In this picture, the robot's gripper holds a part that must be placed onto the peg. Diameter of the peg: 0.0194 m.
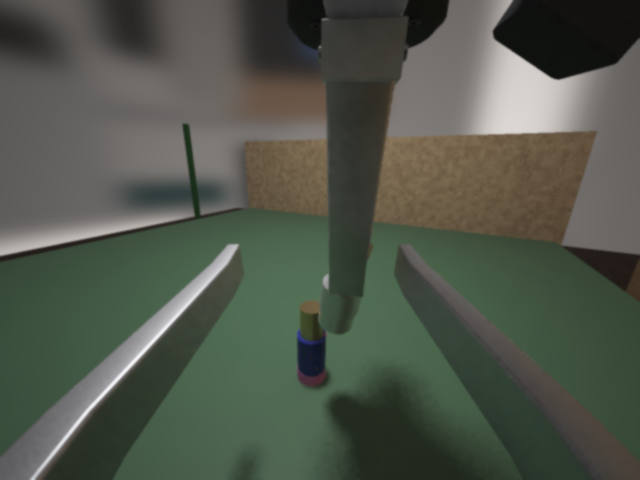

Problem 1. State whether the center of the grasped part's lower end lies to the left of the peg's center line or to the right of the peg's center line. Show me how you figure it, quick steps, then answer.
Leading end at [335, 321], peg at [311, 306]
Gap along the axis ≈ 4.4 mm
Pushed straight on, it lands at [334, 326]
Its miss has a component of 23.5 px to the right
Scale that way ≈ 1.32 px/mm
Offset = 23.5 / 1.32 = 17.8 mm
Final answer: Right
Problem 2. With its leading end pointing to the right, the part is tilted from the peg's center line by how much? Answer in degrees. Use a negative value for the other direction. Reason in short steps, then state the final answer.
Leading end at [335, 321]
20 mm back along its center line: [340, 299]
If it were straight, that would be at [336, 295]
The difference has a component of 3.8 px to the right
At about 1.48 px/mm, that's 3.8 / 1.48 = 2.6 mm
Its back end leans asin(2.6 / 20) = 7° that way, so its leading end points to the left
Final answer: -7
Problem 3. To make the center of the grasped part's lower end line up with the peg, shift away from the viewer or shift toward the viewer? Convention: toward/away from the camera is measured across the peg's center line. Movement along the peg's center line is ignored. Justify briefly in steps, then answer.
Leading end at [335, 321], peg at [311, 306]
Gap along the axis ≈ 4.4 mm
Pushed straight on, it lands at [334, 326]
Its miss has a component of 18.9 px toward the viewer
Scale that way ≈ 0.77 px/mm
Offset = 18.9 / 0.77 = 24.5 mm
Final answer: Away
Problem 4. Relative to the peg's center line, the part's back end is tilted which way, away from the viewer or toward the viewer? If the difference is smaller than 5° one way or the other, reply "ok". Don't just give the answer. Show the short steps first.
If it were straight, the part would be seen about 55° from end-on
It's seen about 46° from end-on
Its back end leans 55 - 46 = 9° toward the viewer, so its leading end points away from the viewer
Final answer: Toward
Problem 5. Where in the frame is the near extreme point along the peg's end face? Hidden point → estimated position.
[311, 313]
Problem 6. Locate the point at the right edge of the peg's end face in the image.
[323, 307]
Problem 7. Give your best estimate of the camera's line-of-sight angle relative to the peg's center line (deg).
58°
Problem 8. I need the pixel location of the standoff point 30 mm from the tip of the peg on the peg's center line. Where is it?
[311, 272]
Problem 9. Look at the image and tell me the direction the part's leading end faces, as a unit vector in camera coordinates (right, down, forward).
[-0.14, 0.88, 0.45]
